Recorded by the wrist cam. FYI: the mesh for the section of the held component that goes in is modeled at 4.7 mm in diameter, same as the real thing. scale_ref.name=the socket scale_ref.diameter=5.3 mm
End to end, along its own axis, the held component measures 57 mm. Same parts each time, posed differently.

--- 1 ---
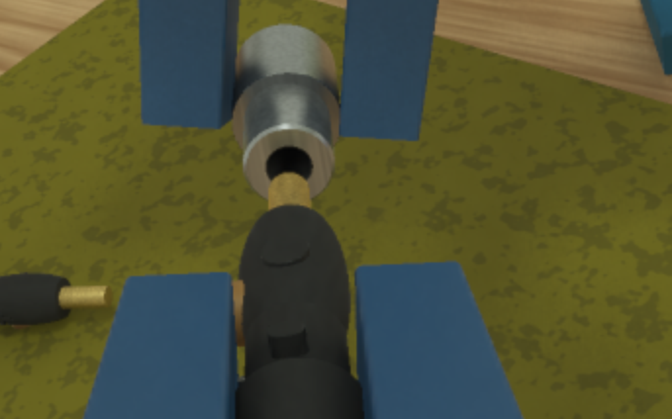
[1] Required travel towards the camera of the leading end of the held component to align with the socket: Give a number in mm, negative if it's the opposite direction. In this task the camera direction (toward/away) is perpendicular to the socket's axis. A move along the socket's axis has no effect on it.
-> 0.2
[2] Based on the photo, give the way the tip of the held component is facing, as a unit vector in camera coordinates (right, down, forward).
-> [-0.03, -0.40, 0.92]
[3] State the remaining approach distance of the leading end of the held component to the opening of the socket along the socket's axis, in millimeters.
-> 4.9 mm

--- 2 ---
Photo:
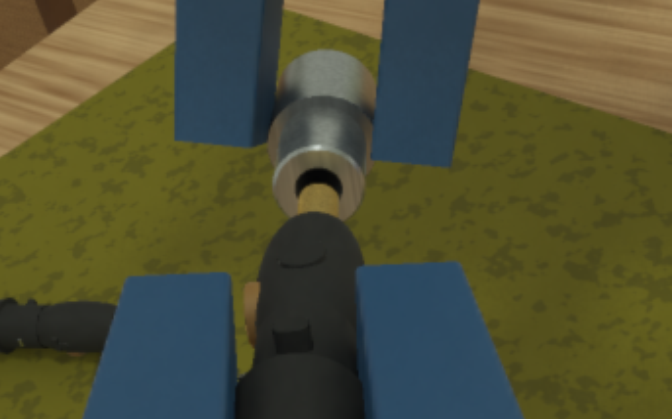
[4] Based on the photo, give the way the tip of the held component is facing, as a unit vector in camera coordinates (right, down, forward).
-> [0.06, -0.35, 0.93]
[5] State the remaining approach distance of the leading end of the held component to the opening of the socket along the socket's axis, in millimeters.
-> 2.9 mm

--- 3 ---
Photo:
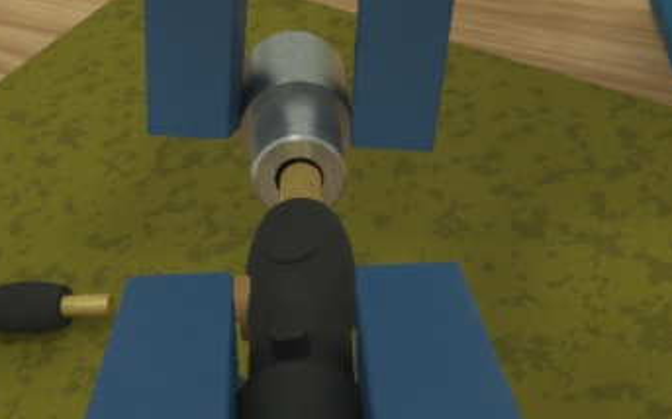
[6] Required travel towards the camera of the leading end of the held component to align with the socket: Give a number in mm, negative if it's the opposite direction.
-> -0.1
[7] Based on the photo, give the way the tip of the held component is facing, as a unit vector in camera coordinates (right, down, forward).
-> [0.01, -0.43, 0.90]
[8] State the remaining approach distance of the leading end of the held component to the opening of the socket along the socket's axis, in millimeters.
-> 0.3 mm

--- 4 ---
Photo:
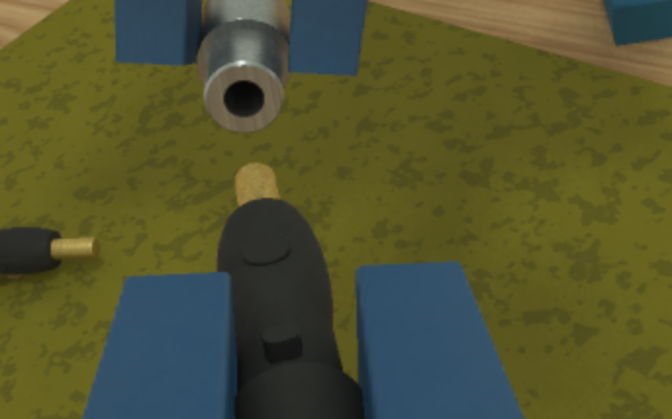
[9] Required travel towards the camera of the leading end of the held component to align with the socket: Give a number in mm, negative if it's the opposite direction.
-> -3.8
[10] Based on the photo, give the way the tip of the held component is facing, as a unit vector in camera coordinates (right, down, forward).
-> [-0.12, -0.44, 0.89]
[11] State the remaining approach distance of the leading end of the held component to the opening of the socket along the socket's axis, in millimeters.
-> 28.5 mm
